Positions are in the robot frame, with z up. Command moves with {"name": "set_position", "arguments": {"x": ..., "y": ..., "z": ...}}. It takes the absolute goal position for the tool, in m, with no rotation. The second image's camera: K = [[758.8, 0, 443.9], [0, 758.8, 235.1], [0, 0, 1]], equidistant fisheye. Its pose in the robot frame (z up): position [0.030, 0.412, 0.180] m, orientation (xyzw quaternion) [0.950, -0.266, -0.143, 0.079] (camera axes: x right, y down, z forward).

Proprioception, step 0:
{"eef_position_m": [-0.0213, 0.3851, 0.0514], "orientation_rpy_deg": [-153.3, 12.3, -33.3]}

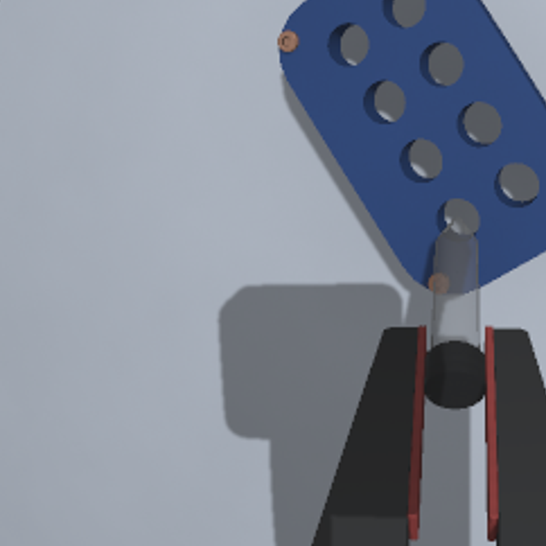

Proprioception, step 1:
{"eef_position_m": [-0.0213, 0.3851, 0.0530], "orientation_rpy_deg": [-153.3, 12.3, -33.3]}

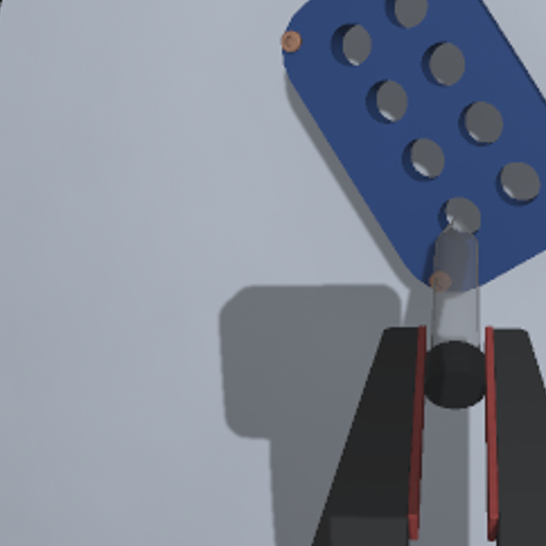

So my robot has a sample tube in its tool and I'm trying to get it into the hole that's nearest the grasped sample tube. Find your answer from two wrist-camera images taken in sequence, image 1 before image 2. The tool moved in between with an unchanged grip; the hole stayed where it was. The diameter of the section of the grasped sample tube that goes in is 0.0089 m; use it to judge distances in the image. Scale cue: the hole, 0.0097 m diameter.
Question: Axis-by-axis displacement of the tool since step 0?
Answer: [0.0000, 0.0000, 0.0016]
